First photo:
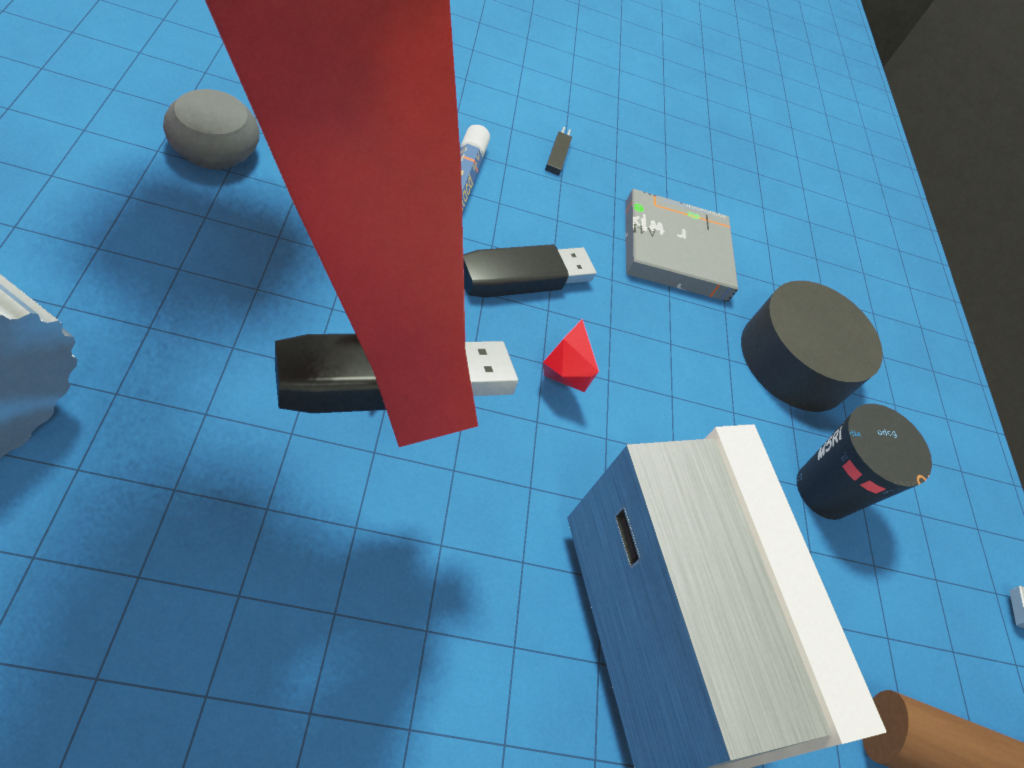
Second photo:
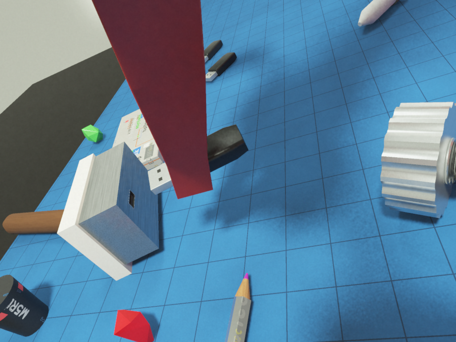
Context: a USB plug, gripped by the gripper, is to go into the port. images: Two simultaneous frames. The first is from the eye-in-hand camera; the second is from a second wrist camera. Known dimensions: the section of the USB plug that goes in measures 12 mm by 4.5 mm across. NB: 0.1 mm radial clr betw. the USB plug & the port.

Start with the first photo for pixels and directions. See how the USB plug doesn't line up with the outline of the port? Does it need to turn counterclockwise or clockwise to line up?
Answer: clockwise
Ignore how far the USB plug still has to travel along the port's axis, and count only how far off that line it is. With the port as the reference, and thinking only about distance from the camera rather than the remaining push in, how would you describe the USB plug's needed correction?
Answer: Further from the camera
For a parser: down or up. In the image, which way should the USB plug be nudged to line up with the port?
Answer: down
